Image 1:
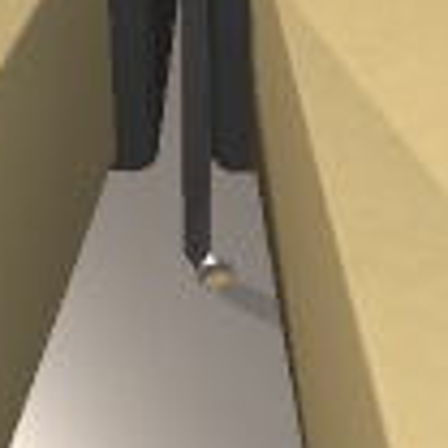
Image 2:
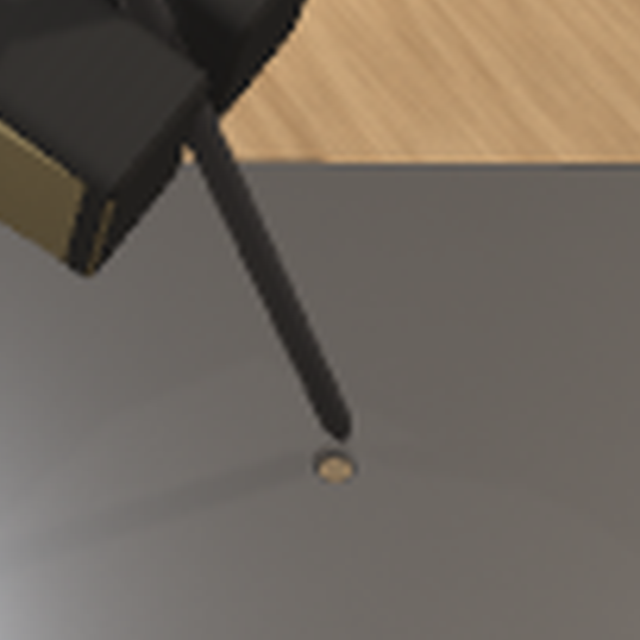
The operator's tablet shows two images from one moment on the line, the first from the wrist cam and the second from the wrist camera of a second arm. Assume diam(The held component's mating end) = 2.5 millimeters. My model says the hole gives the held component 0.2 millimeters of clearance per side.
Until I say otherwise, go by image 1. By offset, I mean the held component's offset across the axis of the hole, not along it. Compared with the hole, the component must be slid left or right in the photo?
Right

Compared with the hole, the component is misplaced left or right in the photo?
Left

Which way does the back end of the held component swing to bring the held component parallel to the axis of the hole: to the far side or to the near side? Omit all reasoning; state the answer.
Far side

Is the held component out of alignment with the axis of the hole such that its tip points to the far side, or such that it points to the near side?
Far side

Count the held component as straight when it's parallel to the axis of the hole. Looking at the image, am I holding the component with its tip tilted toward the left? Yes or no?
Yes

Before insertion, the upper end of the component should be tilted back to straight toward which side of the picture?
Left
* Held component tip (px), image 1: (196, 266)
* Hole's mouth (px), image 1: (214, 272)
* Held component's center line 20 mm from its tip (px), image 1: (196, 157)
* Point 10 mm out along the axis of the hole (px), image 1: (197, 210)
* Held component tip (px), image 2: (346, 441)
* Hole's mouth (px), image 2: (335, 463)
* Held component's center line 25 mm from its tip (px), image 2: (280, 300)
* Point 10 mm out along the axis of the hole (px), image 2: (335, 401)
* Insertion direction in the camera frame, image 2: [-0.04, 0.54, 0.84]
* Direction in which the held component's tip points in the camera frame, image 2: [0.16, 0.47, 0.87]
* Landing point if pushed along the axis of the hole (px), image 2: (346, 449)
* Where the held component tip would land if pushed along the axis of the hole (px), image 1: (198, 273)
